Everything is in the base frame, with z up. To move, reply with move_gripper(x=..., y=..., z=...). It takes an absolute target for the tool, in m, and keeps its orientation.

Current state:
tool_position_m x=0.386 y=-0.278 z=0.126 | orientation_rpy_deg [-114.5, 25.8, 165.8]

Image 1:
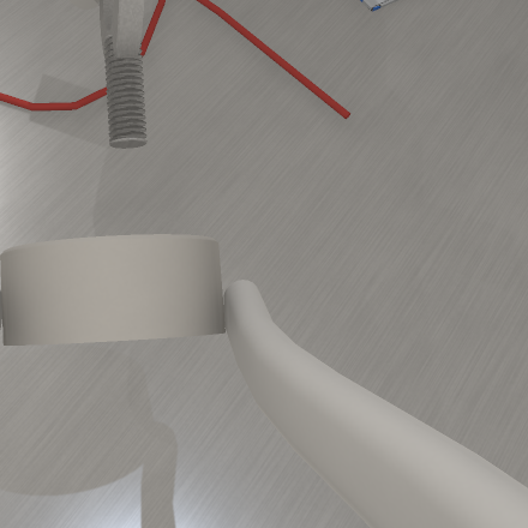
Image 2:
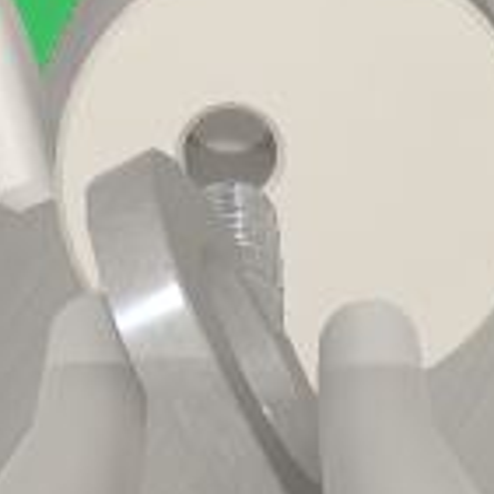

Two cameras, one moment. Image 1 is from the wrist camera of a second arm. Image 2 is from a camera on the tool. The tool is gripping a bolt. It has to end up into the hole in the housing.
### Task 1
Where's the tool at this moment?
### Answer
x=0.386 y=-0.278 z=0.126
